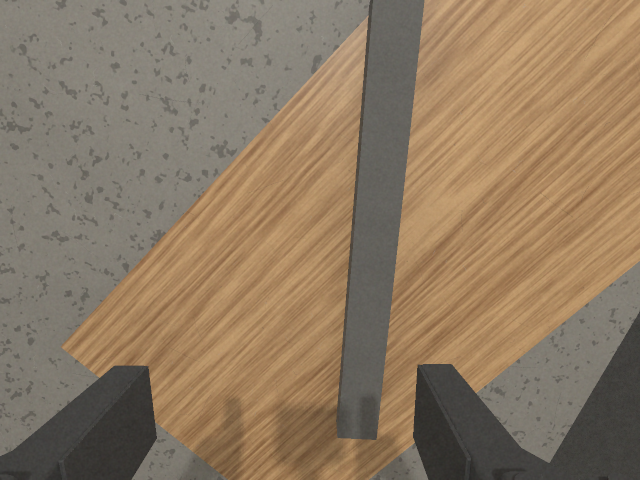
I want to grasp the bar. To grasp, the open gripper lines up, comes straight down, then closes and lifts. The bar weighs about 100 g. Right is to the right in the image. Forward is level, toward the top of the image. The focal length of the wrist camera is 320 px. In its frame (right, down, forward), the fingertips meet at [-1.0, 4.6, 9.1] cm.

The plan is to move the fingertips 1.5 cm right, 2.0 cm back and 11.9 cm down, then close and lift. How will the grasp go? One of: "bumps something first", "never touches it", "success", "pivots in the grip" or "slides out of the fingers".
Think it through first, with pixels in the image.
Open fingertips: [270, 303] and [383, 303]
Their height above the table: 0.5 cm
Way in: a finger hits the bar at [387, 292].
Answer: bumps something first

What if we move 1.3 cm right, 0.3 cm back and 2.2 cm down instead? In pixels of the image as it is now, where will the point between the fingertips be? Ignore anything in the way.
[329, 365]
